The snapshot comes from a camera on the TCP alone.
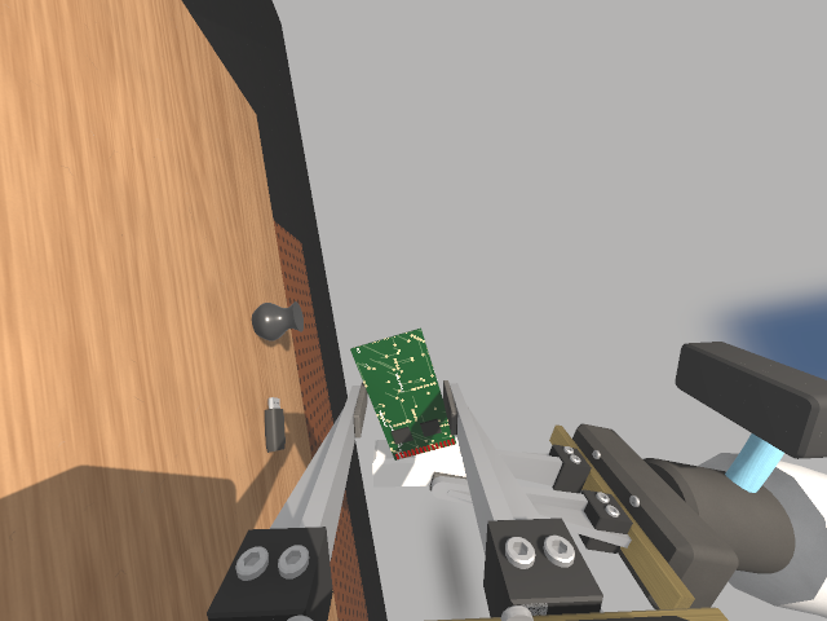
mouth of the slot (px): (430, 451)
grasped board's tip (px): (425, 451)
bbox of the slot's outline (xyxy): [399, 449, 461, 454]
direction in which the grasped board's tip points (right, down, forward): [0.28, 0.90, 0.34]
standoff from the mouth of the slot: 5.7 mm
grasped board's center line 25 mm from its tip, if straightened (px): (425, 406)
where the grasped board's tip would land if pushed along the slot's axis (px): (425, 461)
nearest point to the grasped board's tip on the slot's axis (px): (430, 442)
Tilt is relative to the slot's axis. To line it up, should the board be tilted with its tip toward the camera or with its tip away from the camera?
Tilt it 5° with its tip toward the camera.
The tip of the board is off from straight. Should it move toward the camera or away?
toward
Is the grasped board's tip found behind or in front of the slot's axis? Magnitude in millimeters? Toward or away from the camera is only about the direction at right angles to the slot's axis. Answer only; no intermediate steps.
6.9 mm in front
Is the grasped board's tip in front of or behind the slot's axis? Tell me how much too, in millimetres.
6.9 mm in front
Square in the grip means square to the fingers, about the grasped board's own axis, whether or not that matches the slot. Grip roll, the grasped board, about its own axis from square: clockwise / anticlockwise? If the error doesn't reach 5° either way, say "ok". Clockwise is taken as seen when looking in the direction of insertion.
ok
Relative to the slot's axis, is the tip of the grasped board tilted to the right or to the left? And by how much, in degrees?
16° right
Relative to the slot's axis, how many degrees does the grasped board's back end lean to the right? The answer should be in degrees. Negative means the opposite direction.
-16
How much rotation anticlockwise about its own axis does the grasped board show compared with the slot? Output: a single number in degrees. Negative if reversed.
+1
